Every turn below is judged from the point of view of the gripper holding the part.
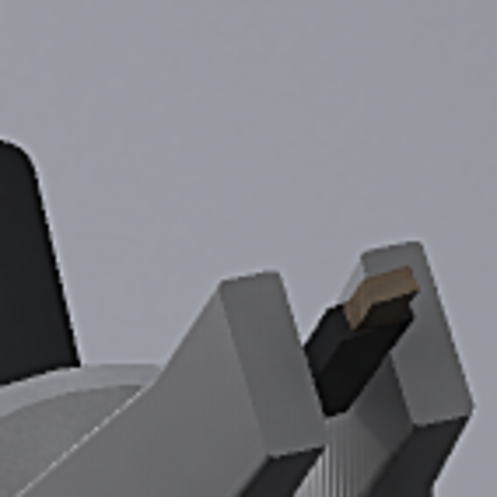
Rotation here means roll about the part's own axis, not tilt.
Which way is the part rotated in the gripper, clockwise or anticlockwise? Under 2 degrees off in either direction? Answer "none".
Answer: clockwise
